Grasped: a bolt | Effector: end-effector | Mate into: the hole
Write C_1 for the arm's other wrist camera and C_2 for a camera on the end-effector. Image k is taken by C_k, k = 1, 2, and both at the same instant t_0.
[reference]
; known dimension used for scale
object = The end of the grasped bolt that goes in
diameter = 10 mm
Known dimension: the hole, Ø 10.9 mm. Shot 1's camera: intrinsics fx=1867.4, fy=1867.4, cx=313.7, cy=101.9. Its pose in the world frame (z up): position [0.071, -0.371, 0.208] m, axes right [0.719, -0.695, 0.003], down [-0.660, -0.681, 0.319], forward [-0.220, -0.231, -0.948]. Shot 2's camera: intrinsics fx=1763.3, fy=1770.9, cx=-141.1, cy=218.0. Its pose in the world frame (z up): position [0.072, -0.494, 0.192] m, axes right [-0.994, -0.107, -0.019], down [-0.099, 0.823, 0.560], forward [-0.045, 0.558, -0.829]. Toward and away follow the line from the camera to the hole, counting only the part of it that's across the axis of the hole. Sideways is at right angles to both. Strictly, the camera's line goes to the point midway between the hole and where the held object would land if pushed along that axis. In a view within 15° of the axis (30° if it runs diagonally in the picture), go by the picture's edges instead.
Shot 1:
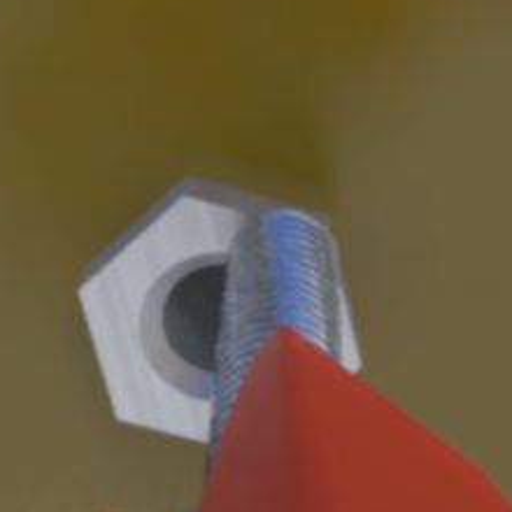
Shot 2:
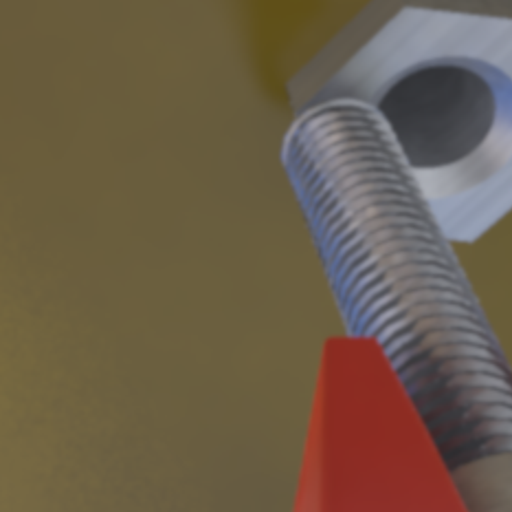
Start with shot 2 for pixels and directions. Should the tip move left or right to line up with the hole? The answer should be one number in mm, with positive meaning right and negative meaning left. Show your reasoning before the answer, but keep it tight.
Tip at [336, 144], hole at [440, 129]
Gap along the axis ≈ 1.8 mm
Pushed straight in, it lands at [331, 133]
Its miss has a component of 100.6 px left
Scale that way ≈ 11.62 px/mm
Offset = 100.6 / 11.62 = 8.7 mm
Answer: 8.7
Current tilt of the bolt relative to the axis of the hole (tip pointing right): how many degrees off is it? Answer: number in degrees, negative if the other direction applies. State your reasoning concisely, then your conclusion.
Tip at [336, 144]
30 mm back along its center line: [426, 351]
If it were straight, that would be at [418, 355]
The difference has a component of 9.2 px right
At about 13.83 px/mm, that's 9.2 / 13.83 = 0.7 mm
Its tail end leans asin(0.7 / 30) = 1° that way, so its tip points left
Answer: -1
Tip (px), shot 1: [283, 257]
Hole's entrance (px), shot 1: [220, 328]
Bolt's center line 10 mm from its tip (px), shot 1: [281, 308]
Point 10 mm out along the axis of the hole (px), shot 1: [215, 379]
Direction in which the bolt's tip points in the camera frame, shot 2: [0.00, -0.55, 0.84]
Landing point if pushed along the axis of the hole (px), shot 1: [283, 249]
